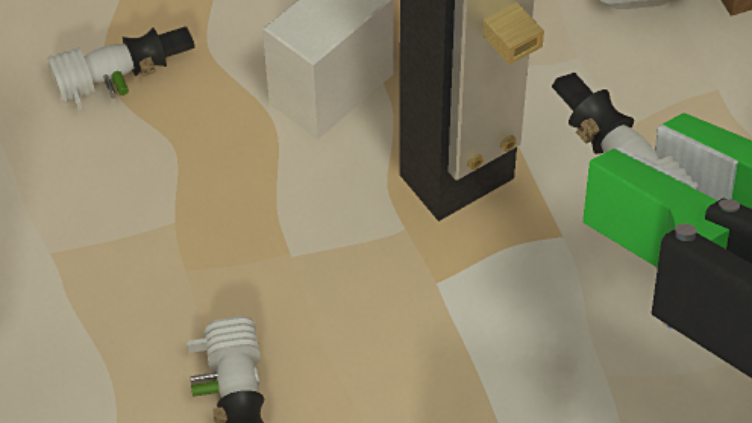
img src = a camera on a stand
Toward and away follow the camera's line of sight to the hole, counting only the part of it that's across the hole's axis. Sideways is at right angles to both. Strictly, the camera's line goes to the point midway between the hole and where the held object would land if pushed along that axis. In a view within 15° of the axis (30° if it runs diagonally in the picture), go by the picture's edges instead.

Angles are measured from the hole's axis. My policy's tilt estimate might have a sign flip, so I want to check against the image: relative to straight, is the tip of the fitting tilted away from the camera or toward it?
The tip is tilted toward the camera.

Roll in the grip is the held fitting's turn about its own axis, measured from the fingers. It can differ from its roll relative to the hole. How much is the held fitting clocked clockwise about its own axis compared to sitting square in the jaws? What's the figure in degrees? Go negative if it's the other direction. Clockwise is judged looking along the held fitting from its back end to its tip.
5

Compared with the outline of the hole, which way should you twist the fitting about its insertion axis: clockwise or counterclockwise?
Twist it counterclockwise.

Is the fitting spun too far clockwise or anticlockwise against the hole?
clockwise

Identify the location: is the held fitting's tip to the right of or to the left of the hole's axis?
right

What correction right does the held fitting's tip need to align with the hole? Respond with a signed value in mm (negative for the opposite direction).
-1.2

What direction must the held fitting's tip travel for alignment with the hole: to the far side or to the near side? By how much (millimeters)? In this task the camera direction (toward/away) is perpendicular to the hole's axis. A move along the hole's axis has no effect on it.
far side, 1.9 mm

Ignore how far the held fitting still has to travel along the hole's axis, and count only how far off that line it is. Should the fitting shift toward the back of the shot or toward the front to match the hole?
Toward the back
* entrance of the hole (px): [526, 47]
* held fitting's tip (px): [562, 79]
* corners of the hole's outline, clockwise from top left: [515, 49], [538, 37], [537, 45], [514, 57]
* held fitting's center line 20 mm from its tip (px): [616, 138]
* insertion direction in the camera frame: [-0.57, -0.68, 0.47]
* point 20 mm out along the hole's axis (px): [576, 101]
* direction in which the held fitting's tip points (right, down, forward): [-0.59, -0.72, 0.36]
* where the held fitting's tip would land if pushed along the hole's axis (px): [527, 41]
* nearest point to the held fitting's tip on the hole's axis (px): [561, 85]
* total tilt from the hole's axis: 7°
